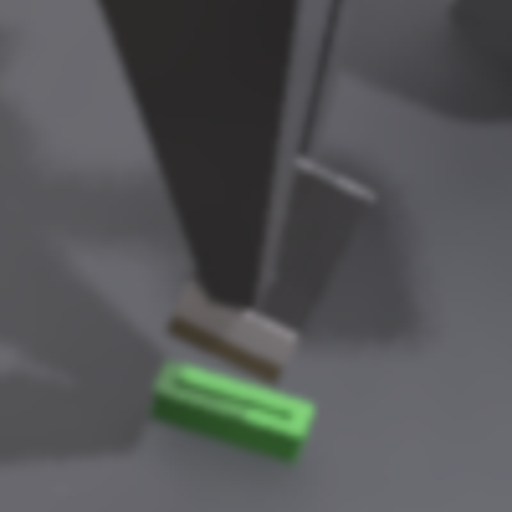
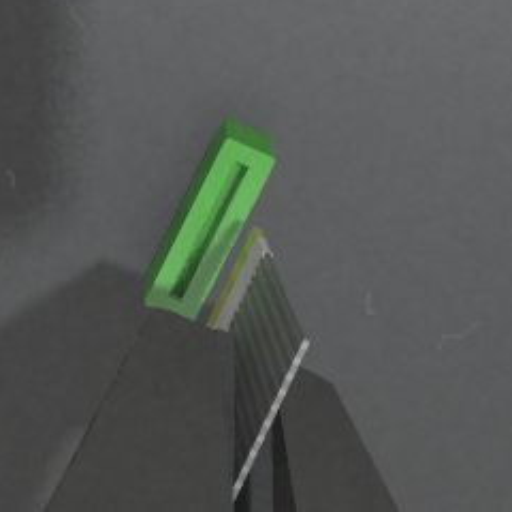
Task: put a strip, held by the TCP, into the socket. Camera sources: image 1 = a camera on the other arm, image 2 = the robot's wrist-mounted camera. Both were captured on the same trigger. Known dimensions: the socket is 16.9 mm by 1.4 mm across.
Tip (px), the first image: (220, 357)
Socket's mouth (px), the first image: (233, 397)
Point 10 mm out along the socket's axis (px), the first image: (241, 347)
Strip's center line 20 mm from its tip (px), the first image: (269, 257)
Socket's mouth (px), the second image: (209, 232)
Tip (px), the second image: (222, 300)
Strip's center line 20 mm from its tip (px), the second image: (241, 366)
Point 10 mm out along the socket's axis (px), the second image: (210, 275)
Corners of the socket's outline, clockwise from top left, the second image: (236, 163), (248, 168), (182, 299), (170, 294)
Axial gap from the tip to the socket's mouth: 9.5 mm
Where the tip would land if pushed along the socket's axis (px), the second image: (221, 258)
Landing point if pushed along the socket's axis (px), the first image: (213, 405)

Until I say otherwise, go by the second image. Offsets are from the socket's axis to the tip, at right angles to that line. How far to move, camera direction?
3.0 mm toward the camera.

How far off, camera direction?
3.0 mm too far from the camera.

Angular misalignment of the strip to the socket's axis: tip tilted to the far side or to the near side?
Far side

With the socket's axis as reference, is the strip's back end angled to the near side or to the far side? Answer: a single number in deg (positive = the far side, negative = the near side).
-11

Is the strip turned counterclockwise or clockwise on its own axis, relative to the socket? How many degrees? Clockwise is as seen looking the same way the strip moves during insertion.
1° clockwise

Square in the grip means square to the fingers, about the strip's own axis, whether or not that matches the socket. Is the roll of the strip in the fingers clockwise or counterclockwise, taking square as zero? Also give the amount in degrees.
0°

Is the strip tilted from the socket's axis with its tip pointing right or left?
Left

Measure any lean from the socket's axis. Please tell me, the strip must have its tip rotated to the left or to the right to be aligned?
To the right.
